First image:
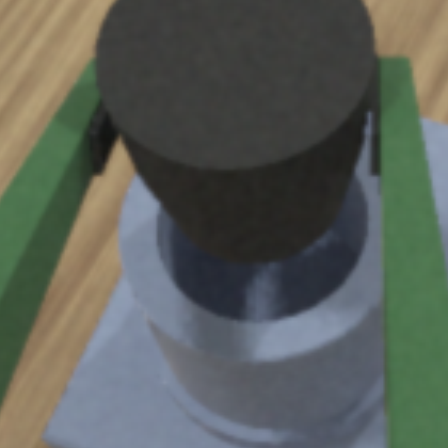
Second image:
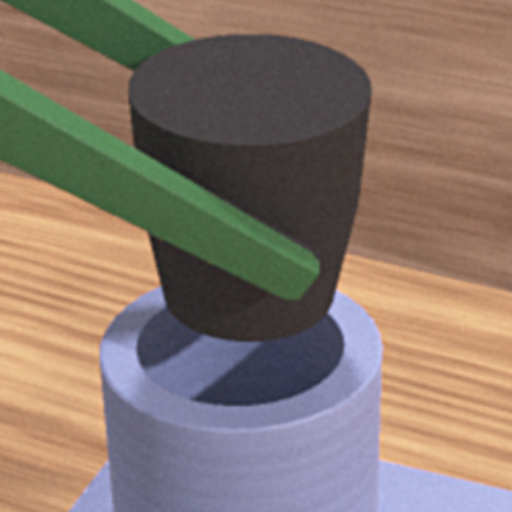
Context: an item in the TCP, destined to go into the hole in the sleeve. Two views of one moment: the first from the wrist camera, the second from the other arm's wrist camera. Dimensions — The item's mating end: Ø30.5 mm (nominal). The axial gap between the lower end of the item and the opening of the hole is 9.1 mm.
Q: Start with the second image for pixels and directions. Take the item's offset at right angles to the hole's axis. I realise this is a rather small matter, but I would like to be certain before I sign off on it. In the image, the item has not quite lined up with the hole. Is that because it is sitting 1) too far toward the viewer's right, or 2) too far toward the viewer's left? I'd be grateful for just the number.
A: 1
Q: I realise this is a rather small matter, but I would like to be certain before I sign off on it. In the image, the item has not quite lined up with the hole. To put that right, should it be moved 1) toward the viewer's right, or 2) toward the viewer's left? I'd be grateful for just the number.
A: 2
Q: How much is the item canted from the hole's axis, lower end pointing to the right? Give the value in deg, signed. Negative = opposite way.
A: -1.5
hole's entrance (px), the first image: [262, 220]
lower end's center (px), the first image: [257, 182]
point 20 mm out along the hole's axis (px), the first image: [248, 154]
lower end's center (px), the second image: [248, 292]
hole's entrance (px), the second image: [240, 343]
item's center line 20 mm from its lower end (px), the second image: [249, 171]
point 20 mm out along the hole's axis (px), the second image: [236, 226]
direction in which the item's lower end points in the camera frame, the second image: [0.01, 0.81, 0.59]
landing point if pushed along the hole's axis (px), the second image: [250, 344]
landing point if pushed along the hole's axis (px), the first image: [263, 210]
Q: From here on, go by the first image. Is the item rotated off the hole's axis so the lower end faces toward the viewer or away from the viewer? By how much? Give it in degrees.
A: 1.3 degrees toward
